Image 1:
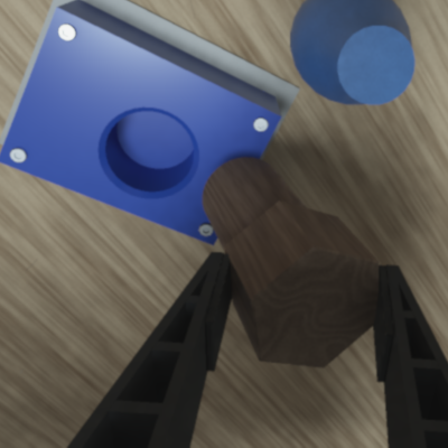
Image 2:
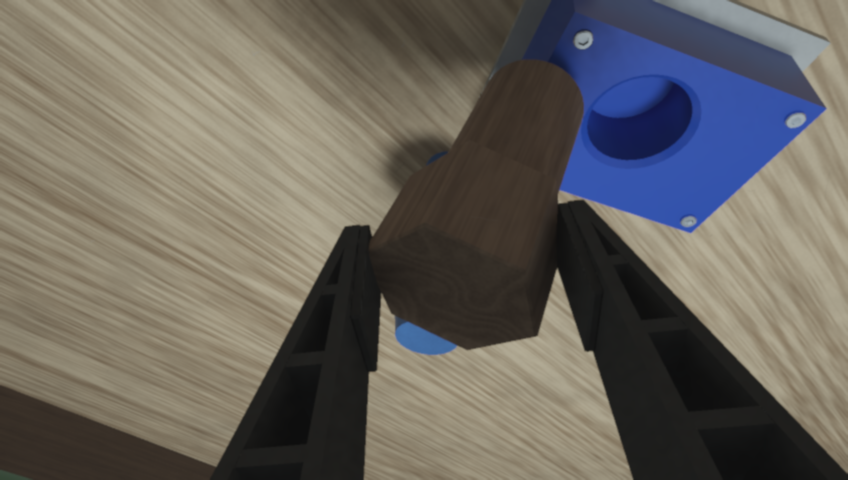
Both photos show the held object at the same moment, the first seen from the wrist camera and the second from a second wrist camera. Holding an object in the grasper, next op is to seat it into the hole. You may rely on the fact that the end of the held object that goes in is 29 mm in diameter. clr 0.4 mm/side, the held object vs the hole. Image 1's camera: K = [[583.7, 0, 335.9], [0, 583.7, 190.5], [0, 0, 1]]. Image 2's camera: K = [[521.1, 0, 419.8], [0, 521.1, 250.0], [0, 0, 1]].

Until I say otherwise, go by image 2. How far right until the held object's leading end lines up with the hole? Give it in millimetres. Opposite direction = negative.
28.7
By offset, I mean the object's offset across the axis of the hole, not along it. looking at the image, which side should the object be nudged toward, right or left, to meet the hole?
right
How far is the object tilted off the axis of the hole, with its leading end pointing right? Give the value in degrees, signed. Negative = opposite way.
14
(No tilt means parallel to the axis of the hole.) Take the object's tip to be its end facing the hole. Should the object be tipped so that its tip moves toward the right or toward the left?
Its tip should move toward the left.
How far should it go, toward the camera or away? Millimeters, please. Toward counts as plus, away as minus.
-18.8 mm
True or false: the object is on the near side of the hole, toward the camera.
True
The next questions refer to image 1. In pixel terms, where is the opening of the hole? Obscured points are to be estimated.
[149, 154]
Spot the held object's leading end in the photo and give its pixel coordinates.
[242, 195]
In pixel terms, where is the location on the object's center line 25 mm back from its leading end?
[264, 227]
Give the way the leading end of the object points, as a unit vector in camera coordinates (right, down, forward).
[-0.40, -0.41, 0.82]
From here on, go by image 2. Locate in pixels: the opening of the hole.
[639, 125]
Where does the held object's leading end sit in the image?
[532, 107]
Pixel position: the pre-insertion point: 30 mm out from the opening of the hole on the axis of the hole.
[656, 192]
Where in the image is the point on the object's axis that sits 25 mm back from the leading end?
[509, 159]
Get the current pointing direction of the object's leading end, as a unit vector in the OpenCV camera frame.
[0.37, -0.70, 0.61]
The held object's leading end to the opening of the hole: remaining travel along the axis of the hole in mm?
6.6 mm
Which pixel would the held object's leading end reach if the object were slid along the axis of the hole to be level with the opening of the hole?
[531, 94]
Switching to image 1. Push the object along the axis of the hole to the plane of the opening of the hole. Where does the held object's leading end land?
[242, 188]
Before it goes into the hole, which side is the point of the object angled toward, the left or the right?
It's angled toward the left.
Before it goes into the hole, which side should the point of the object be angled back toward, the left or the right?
It should be angled back toward the right.
